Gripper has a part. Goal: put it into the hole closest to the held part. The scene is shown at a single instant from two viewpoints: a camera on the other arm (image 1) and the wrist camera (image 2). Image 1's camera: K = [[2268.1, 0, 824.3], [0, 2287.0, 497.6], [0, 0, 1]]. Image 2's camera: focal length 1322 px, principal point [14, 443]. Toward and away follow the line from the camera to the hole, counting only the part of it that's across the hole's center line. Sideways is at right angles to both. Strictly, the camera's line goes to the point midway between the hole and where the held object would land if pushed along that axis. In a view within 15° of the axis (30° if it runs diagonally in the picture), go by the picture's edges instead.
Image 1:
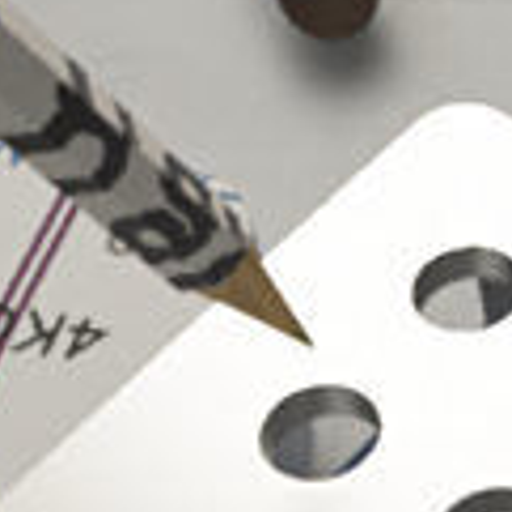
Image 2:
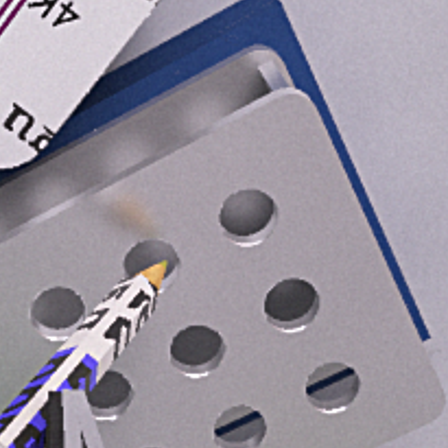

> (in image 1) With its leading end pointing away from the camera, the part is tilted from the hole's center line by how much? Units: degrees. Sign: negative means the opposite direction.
3
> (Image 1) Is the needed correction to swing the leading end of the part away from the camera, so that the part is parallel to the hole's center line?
No
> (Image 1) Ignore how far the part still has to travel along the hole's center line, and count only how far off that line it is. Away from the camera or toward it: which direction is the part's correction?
Toward the camera.
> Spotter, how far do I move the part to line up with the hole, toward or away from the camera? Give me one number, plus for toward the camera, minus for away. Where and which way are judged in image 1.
+4 mm
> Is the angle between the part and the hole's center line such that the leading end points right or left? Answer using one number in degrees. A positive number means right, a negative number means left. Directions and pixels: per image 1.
21
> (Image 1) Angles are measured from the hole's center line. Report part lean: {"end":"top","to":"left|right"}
{"end":"top","to":"left"}
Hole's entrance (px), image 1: [320, 431]
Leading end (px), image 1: [313, 347]
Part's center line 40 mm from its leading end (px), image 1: [23, 88]
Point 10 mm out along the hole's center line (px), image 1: [298, 358]
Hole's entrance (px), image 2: [151, 266]
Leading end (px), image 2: [165, 262]
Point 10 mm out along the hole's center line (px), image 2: [155, 286]
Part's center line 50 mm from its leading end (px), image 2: [70, 374]
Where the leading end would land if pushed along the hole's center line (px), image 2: [162, 249]
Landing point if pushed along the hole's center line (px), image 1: [328, 396]
